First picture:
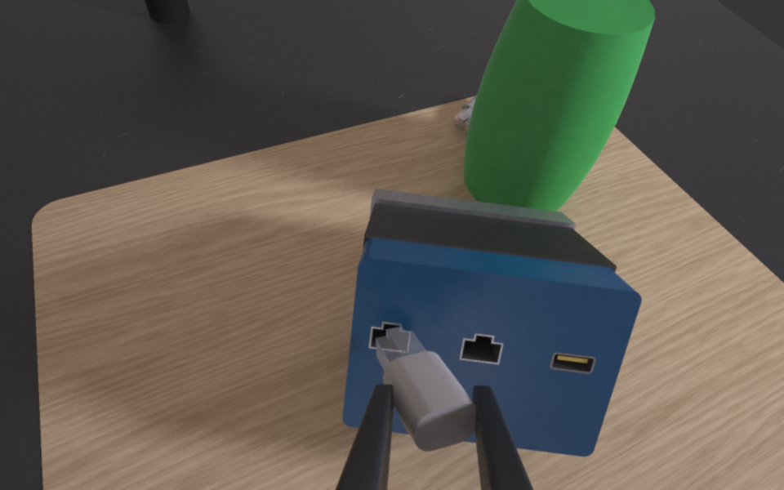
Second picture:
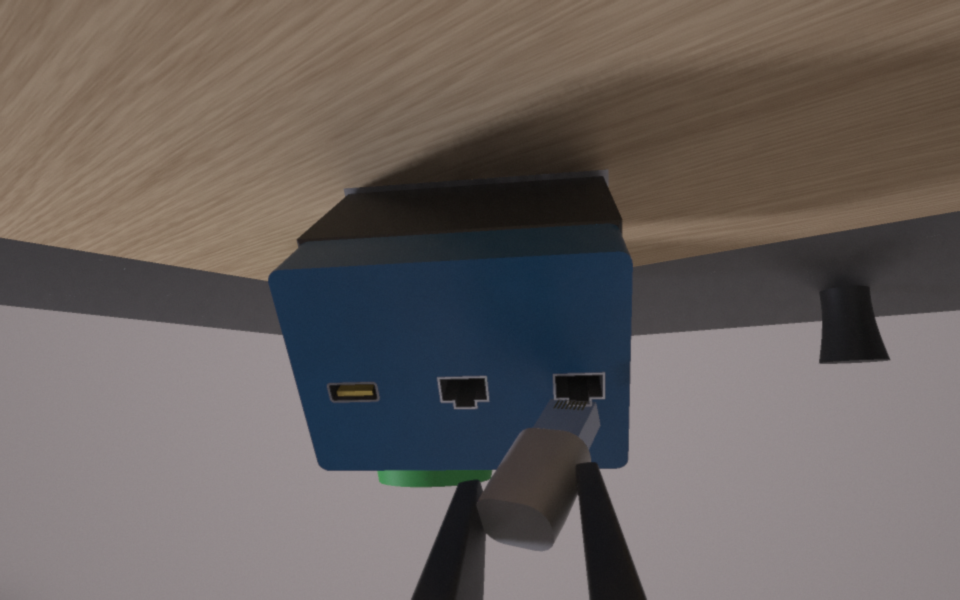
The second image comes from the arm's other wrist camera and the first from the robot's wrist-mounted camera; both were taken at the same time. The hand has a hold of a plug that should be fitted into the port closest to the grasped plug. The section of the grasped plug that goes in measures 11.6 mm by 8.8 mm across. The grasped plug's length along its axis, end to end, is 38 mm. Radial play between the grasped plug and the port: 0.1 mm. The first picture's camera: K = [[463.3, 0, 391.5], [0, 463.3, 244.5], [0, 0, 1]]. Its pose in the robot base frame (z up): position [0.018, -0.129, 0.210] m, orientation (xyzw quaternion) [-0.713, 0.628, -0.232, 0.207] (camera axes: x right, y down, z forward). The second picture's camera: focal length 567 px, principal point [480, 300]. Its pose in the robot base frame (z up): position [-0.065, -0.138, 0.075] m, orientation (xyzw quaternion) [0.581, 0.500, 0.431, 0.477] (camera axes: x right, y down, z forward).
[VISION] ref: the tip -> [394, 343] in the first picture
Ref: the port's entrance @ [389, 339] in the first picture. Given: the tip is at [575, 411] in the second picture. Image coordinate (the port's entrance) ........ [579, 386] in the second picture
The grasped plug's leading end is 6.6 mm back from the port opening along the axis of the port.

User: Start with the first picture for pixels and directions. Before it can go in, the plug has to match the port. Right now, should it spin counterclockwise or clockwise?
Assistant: clockwise
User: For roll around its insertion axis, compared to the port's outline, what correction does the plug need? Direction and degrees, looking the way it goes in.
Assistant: Clockwise 9°
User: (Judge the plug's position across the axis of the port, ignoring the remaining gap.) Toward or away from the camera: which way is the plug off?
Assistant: Toward the camera
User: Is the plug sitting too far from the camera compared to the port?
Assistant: No
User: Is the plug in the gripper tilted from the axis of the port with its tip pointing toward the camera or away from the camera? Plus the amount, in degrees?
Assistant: 1 degree toward
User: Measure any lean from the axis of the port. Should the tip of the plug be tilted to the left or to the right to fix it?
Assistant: The tip should be tilted to the right.
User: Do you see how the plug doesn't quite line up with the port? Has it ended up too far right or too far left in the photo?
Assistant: It's ended up too far right.
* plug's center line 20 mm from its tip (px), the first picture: [418, 382]
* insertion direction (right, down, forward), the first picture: [0.04, -0.31, 0.95]
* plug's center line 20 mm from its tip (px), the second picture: [546, 464]
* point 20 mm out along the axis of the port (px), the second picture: [584, 437]
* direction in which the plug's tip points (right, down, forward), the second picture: [0.45, -0.42, 0.79]
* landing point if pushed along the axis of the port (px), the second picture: [573, 395]
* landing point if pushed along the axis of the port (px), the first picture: [394, 332]
